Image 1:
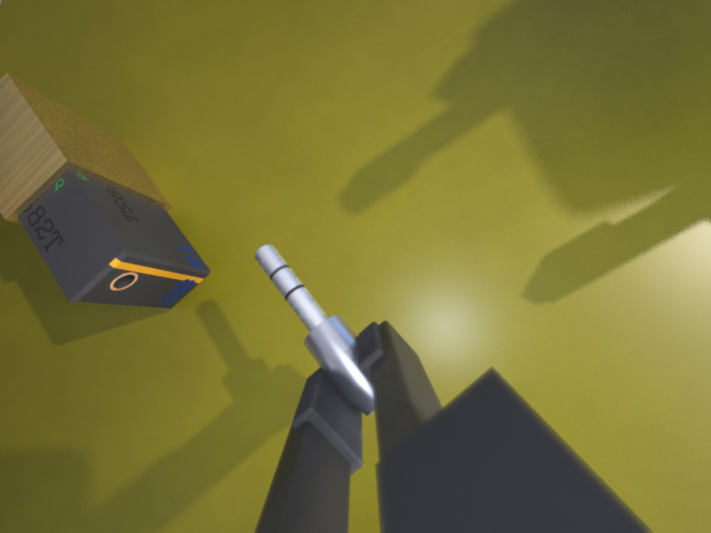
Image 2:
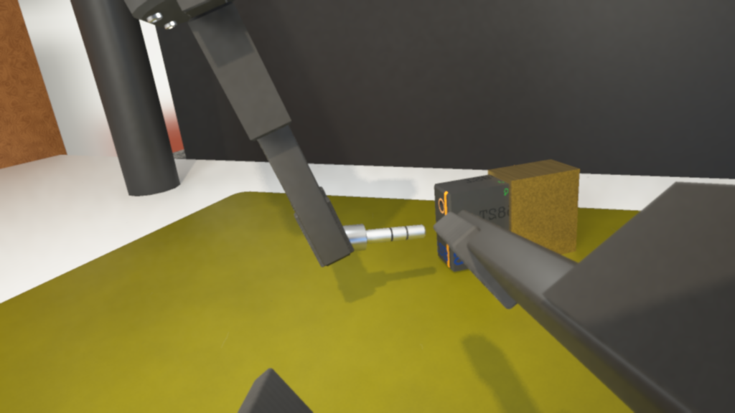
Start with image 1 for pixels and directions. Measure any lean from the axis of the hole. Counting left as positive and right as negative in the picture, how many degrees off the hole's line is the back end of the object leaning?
2°
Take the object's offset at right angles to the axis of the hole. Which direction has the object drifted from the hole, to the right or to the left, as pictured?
It has drifted to the right.
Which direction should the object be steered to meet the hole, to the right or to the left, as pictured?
It should be steered to the left.
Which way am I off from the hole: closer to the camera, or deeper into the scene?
Closer to the camera.
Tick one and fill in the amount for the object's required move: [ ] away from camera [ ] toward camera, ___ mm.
Away from camera, 21 mm
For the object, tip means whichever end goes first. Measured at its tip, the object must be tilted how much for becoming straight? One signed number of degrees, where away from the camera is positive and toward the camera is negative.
-5°
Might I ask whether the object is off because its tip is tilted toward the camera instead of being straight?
No
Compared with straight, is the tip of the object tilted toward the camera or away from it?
The tip is tilted 5° away from the camera.
